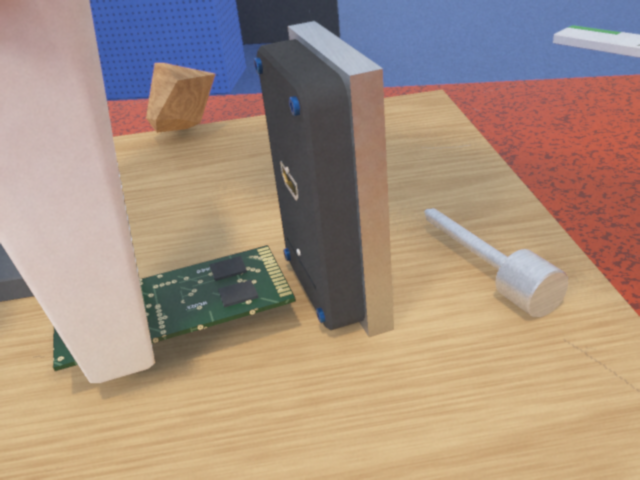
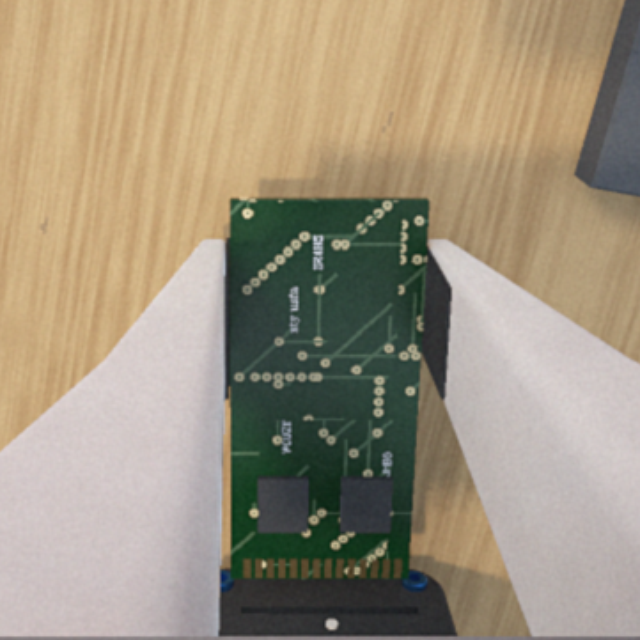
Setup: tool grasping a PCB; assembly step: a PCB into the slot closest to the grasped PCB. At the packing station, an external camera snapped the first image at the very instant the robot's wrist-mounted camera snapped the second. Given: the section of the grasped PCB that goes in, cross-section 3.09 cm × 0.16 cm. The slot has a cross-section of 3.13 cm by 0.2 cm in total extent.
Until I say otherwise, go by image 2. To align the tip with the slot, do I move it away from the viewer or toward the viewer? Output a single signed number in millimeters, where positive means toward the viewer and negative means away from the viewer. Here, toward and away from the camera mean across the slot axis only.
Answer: -0.3
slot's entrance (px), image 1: (300,262)
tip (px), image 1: (281,271)
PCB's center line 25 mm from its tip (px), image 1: (202,293)
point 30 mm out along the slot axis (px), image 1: (207,288)
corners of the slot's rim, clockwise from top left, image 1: (286,235), (316,287), (316,292), (287,240)
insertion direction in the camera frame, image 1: [0.94, -0.25, 0.22]
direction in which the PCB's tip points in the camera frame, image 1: [0.94, -0.25, 0.22]
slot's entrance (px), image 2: (329,609)
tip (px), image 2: (319,576)
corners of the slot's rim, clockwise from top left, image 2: (241,605), (417,606), (419,614), (241,613)
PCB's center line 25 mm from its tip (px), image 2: (322,448)
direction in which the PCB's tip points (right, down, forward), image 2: [0.00, 0.96, 0.27]
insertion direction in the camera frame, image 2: [0.00, 0.96, 0.27]
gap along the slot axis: 7.0 mm
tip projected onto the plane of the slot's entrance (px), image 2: (318,610)
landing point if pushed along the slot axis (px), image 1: (302,265)
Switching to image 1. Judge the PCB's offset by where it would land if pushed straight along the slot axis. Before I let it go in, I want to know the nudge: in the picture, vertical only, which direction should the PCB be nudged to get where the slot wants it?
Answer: Up
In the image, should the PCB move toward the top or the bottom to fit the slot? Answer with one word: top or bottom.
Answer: top
